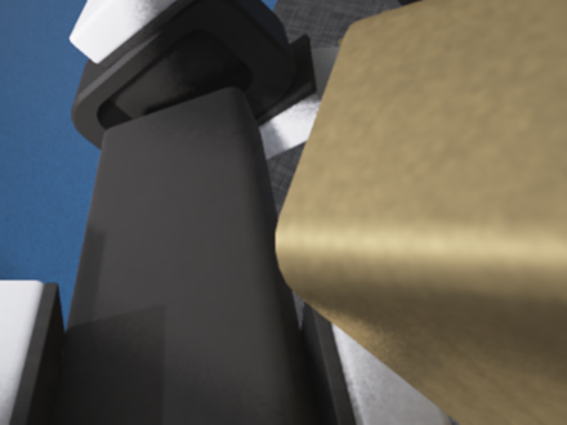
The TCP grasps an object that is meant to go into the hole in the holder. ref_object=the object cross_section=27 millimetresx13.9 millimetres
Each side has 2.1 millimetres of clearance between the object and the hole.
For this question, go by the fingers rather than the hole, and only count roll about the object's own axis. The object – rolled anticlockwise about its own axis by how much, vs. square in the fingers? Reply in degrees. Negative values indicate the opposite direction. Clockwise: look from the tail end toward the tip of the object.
+22
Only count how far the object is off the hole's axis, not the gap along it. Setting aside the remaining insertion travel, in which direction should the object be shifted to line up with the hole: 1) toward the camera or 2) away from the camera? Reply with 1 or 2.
1
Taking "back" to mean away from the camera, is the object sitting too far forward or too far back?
too far back
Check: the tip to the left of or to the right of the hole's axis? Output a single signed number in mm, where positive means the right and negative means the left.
+2
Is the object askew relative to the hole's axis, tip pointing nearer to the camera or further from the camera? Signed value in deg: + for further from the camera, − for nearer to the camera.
+1
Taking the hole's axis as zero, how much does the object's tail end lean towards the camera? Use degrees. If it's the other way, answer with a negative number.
+1
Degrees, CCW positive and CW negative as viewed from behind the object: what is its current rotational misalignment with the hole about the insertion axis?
-21°
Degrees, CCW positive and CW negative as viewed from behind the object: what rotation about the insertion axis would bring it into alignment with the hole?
21°
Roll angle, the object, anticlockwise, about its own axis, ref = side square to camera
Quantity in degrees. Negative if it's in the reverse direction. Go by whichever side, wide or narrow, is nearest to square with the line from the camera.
+22
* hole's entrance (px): x=173, y=98
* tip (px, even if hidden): x=182, y=134
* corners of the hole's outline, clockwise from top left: x=87, y=115, x=200, y=20, x=263, y=81, x=150, y=166
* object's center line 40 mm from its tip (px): x=182, y=333
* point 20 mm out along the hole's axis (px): x=170, y=165
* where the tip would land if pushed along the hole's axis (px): x=183, y=102
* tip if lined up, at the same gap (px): x=172, y=130
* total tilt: 1°
